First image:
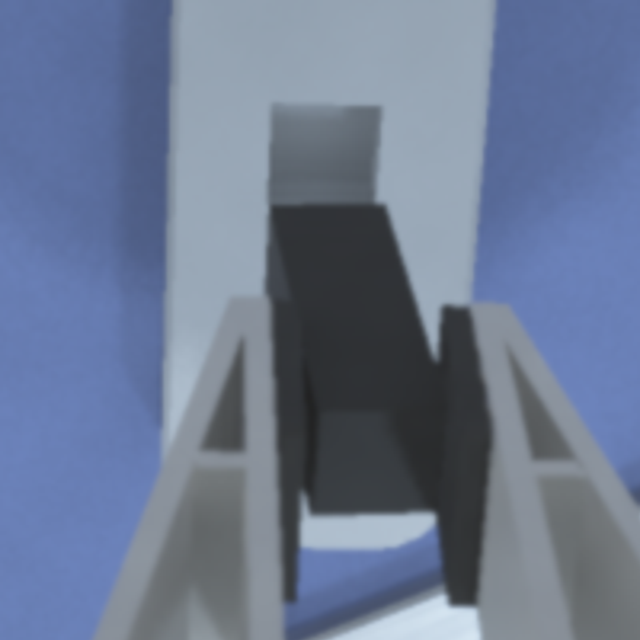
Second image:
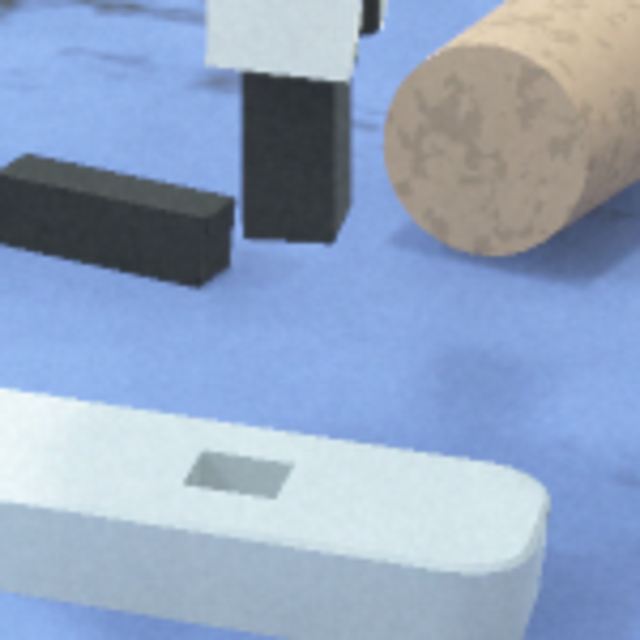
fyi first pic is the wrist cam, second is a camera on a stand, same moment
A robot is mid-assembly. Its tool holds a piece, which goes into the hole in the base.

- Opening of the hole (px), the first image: (324, 156)
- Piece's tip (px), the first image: (323, 253)
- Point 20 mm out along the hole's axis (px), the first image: (334, 262)
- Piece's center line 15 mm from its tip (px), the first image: (353, 367)
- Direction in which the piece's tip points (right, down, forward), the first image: [-0.12, -0.53, 0.84]
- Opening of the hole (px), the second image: (238, 474)
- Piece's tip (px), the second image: (297, 223)
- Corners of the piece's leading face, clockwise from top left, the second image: (261, 202), (351, 207), (334, 245), (242, 240)
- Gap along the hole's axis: 25 mm
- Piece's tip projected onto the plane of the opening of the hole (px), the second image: (270, 474)
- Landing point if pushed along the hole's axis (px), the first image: (312, 122)

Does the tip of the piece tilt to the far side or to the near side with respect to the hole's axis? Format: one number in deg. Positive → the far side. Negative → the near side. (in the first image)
-6

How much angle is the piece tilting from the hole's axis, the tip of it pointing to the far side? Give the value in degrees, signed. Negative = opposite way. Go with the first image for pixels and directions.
-6

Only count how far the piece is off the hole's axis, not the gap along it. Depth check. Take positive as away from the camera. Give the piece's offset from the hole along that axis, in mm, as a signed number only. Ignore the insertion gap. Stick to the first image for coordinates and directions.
-3

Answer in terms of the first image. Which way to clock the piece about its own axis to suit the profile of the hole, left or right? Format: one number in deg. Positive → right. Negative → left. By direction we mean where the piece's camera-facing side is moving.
0

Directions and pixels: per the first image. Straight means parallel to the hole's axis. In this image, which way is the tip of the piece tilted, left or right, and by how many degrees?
Left, 5 degrees
